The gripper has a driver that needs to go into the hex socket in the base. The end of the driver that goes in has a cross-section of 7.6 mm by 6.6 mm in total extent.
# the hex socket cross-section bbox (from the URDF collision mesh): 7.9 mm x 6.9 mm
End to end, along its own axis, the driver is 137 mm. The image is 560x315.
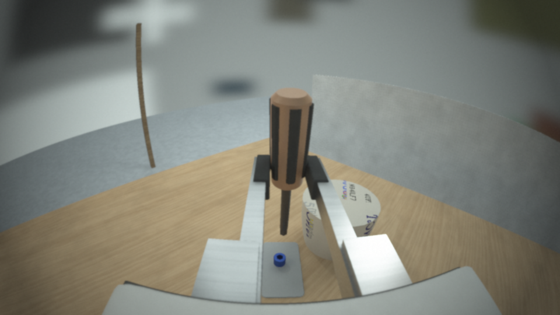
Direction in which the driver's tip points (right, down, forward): [-0.01, 0.79, 0.61]
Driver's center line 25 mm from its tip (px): [284, 218]
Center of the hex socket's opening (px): [279, 257]
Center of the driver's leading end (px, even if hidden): [283, 233]

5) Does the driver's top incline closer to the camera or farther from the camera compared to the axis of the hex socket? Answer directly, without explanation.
Closer

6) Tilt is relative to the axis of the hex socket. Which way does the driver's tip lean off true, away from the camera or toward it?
Away

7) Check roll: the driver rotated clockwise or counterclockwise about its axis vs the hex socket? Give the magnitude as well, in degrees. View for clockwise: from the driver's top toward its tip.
Unclear from this view: somewhere between 27.0° clockwise and 18.0° counterclockwise. I'd look again from closer, or from another side.
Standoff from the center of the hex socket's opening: 40.4 mm
